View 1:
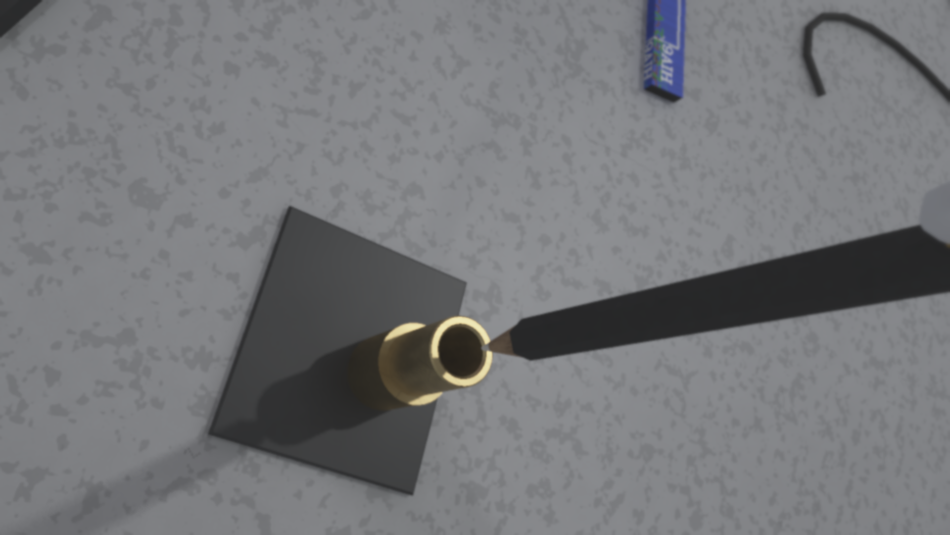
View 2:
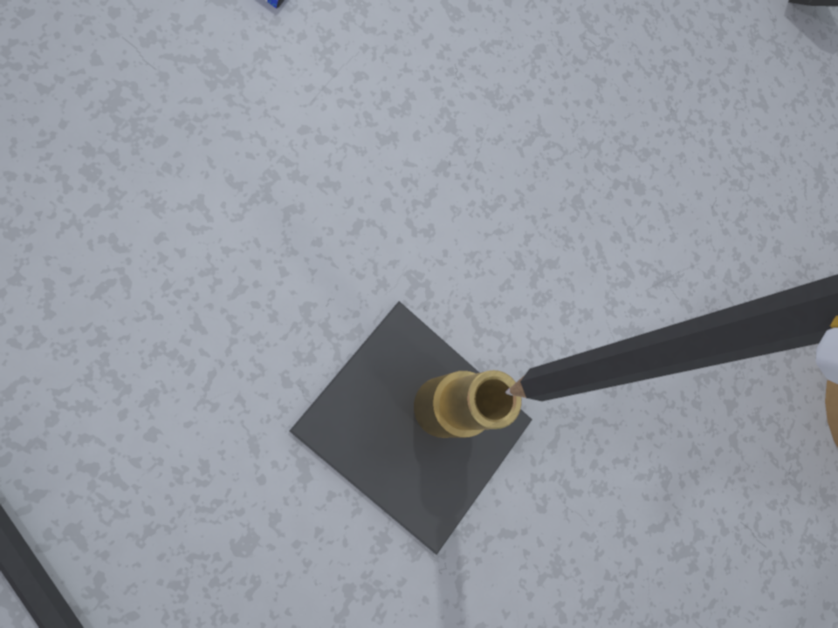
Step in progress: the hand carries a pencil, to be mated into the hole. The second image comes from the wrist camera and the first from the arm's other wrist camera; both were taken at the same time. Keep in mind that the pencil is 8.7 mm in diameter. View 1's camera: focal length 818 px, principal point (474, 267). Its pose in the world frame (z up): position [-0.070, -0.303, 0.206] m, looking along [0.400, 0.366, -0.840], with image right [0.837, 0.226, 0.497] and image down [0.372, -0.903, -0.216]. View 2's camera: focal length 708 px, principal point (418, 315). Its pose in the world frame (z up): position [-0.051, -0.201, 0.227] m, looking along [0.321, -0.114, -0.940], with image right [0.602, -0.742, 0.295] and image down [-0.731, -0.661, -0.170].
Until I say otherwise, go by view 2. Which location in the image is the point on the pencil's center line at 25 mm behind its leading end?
(555, 379)
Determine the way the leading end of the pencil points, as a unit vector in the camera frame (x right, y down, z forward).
[-0.33, 0.21, 0.92]
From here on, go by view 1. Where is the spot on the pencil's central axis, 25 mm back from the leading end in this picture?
(555, 333)
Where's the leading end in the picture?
(483, 348)
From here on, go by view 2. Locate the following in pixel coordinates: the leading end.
(507, 392)
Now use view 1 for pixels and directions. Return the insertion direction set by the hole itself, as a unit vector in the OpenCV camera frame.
[-0.50, 0.22, 0.84]
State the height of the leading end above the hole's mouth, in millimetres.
6.3
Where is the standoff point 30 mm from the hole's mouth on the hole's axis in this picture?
(538, 330)
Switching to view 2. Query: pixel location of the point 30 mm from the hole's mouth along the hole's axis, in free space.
(546, 391)
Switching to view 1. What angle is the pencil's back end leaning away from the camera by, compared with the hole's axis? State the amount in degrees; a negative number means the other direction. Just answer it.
3.0
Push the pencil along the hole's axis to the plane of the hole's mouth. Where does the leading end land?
(469, 352)
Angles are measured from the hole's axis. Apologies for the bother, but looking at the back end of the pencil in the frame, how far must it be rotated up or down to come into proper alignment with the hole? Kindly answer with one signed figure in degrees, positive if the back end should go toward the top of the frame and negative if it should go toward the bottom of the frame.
+2.0°
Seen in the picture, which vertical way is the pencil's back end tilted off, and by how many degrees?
Down, 2.0°
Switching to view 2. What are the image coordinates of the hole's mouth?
(495, 399)
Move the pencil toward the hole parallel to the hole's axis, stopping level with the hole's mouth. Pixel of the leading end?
(497, 393)
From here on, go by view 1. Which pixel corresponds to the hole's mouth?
(462, 351)
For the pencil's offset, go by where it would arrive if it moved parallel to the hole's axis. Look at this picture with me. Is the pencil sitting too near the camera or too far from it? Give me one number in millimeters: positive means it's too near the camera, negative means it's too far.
-1.6 mm
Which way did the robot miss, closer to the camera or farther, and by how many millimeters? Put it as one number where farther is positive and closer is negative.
+1.6 mm
